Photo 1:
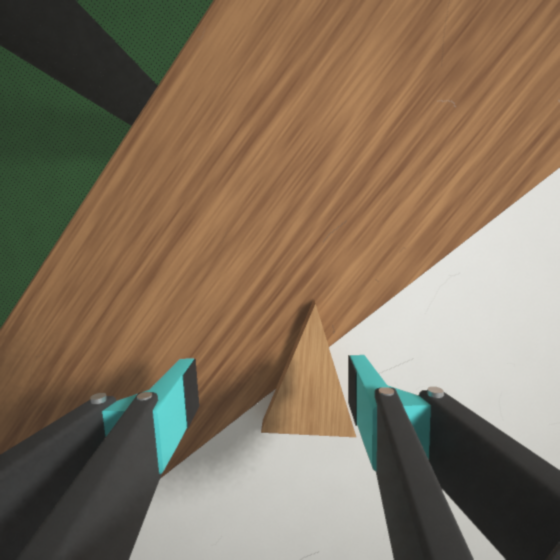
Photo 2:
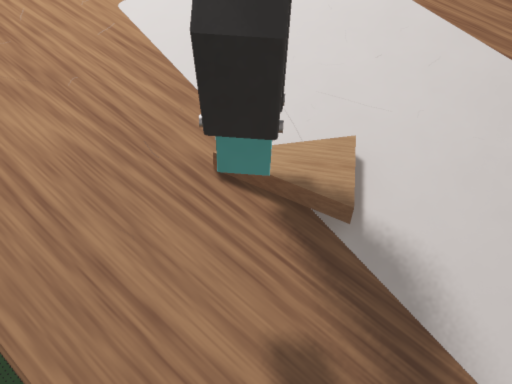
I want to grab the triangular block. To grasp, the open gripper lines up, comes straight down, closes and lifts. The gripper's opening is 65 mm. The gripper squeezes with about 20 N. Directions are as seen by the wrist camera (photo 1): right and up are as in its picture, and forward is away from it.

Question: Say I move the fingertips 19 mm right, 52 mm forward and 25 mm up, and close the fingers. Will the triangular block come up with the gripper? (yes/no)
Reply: yes

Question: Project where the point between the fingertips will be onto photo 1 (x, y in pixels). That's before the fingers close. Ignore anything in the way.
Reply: (306, 312)

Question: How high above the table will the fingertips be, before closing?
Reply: 7 mm

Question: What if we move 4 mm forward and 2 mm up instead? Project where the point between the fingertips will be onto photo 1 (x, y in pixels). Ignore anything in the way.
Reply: (272, 373)

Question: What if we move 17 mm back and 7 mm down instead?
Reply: (271, 412)

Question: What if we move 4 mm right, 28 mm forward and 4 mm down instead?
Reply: (281, 372)

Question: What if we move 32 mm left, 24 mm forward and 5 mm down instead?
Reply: (208, 377)

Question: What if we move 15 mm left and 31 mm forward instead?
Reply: (244, 363)

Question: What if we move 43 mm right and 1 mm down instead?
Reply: (372, 383)

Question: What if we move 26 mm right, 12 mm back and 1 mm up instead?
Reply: (337, 388)
